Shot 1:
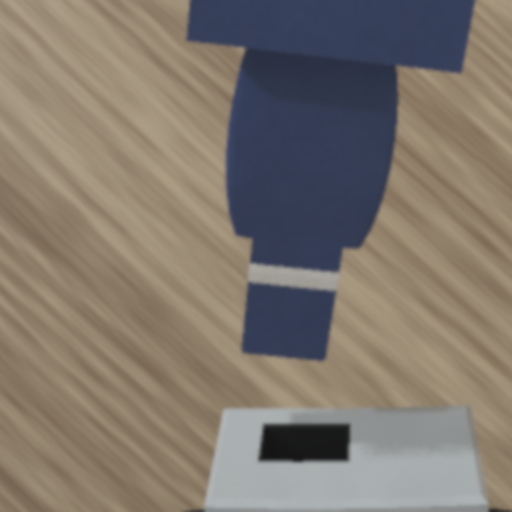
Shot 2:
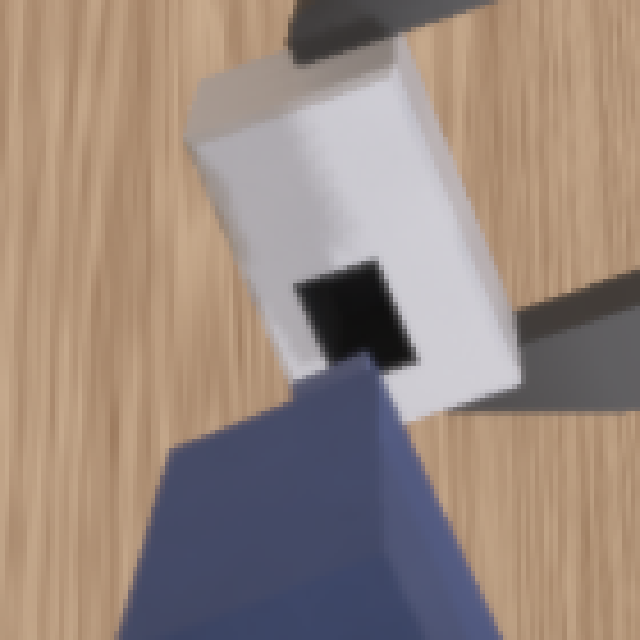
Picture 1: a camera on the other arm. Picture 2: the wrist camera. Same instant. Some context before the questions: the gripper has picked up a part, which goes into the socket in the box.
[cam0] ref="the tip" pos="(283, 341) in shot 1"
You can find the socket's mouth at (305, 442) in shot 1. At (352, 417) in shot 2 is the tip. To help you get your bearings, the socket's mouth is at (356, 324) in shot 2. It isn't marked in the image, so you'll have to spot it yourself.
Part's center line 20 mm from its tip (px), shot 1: (301, 204)
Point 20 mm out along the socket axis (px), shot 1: (298, 315)
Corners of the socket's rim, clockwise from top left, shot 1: (265, 424), (347, 424), (347, 460), (260, 460)
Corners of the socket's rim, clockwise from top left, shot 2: (296, 286), (374, 260), (416, 360), (339, 386)
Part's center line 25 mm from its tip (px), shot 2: (351, 505)
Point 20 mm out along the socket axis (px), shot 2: (353, 416)
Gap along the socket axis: 15.6 mm
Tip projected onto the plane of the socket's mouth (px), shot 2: (354, 345)
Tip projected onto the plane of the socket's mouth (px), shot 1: (289, 437)

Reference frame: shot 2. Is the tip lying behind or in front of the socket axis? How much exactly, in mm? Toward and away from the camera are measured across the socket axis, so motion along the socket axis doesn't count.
2.3 mm behind

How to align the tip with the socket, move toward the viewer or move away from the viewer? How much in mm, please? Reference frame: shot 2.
2.3 mm toward

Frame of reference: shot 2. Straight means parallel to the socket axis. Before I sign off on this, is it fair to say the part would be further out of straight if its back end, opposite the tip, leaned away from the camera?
No

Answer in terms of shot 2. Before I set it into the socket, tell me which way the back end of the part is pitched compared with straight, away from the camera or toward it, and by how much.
Toward the camera by 10°

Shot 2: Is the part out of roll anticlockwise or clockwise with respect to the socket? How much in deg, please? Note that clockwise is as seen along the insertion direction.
2 degrees anticlockwise

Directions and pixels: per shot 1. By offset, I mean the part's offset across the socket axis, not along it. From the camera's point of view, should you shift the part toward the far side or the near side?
The near side

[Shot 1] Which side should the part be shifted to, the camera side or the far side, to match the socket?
The camera side, 1.2 mm.

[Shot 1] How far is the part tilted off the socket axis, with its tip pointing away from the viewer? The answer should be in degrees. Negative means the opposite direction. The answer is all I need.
5

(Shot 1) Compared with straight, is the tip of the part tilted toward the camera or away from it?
The tip is tilted 5° away from the camera.
